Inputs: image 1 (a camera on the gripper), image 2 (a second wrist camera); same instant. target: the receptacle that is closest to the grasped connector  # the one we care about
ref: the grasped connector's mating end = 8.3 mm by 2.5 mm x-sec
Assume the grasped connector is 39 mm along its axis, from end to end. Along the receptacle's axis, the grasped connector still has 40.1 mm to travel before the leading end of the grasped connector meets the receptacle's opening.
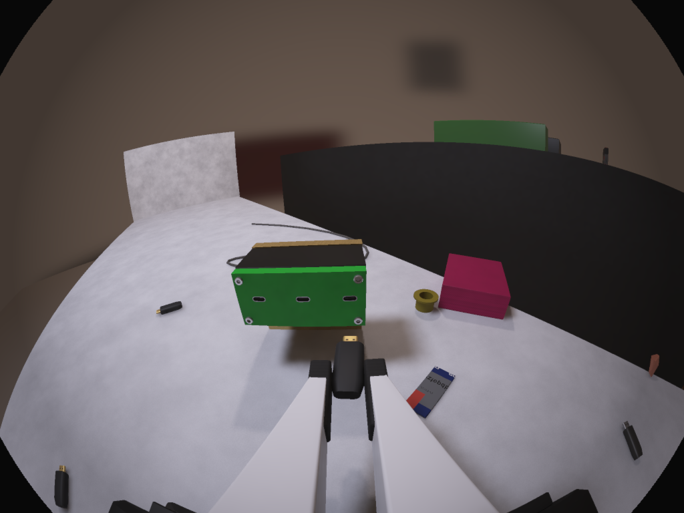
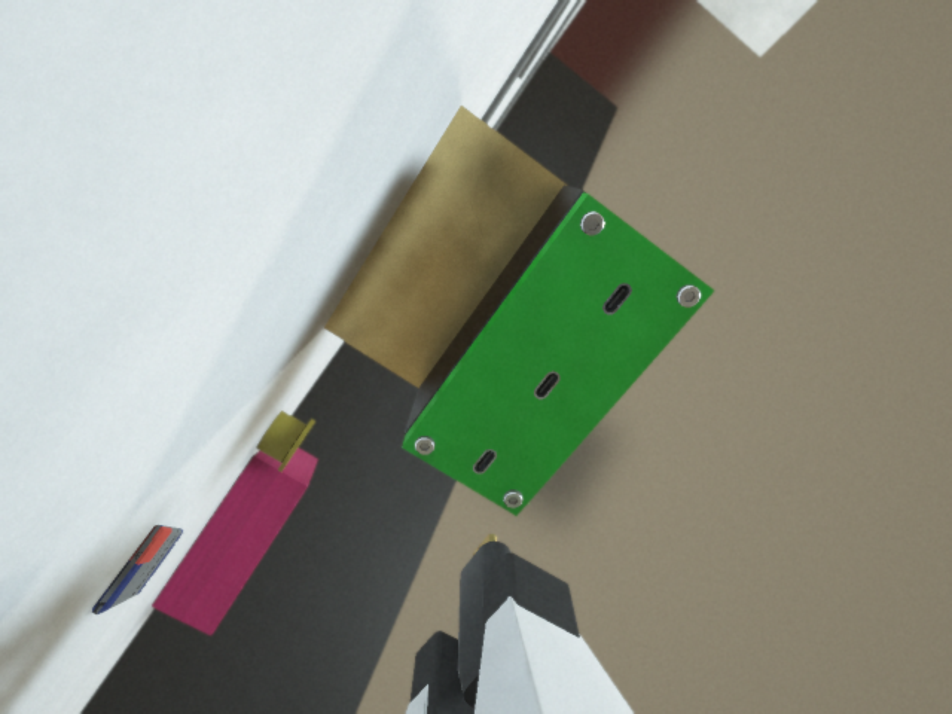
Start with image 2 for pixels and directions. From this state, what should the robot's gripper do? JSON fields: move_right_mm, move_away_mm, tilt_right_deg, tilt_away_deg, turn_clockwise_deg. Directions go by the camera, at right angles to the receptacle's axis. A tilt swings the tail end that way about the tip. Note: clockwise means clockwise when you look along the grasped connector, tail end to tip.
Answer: {"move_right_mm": -0.4, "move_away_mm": 0.6, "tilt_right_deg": -2, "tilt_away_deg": 4, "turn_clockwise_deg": 0}
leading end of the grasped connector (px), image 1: (350, 337)
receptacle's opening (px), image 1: (349, 298)
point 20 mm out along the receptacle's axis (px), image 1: (350, 315)
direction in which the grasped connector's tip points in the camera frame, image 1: [0.07, -0.40, 0.92]
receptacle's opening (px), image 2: (484, 461)
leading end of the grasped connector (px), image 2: (484, 545)
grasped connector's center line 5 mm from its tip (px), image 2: (485, 558)
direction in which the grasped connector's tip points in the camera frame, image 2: [-0.01, -0.29, 0.96]
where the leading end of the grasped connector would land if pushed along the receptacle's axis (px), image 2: (485, 460)
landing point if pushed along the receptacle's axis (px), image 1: (348, 298)
